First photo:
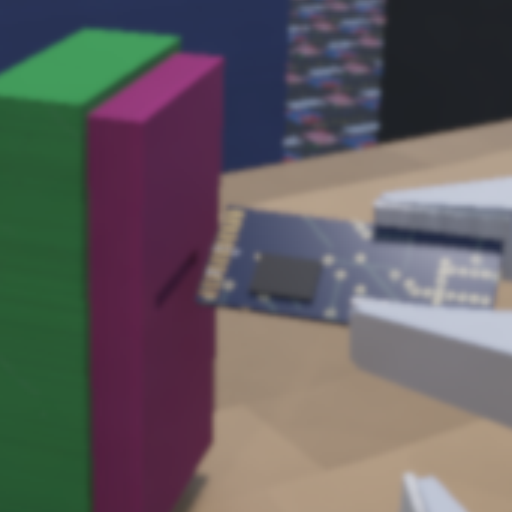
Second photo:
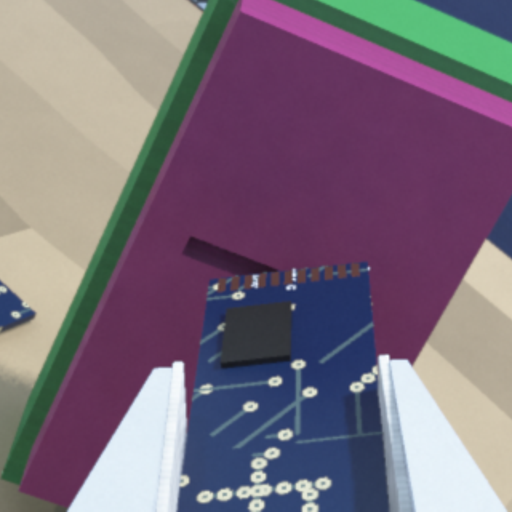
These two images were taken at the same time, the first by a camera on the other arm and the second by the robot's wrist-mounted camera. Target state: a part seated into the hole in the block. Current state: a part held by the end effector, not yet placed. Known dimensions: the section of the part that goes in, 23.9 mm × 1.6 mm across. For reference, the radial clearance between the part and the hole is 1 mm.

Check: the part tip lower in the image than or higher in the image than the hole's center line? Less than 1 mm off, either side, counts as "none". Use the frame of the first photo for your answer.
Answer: Higher

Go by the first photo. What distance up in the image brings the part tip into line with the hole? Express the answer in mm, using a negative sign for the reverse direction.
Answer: -6.0

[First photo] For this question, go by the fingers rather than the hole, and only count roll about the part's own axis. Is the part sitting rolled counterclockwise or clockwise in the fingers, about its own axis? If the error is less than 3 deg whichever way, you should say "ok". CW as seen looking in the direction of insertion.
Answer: Counterclockwise

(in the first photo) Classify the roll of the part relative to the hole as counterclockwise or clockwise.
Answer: Counterclockwise
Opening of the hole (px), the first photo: (177, 278)
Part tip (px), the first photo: (212, 253)
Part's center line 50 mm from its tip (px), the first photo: (460, 287)
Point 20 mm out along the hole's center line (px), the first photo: (273, 292)
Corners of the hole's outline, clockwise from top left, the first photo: (197, 247), (196, 263), (155, 312), (155, 295)
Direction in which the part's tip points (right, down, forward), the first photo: [-0.95, -0.11, 0.28]
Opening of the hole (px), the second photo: (262, 274)
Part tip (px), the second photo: (289, 274)
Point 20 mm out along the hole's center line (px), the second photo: (257, 351)
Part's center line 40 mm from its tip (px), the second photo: (283, 456)
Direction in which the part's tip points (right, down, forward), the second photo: [-0.03, -0.35, 0.94]
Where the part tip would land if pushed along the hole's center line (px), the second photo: (289, 251)
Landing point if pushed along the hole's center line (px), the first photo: (180, 249)
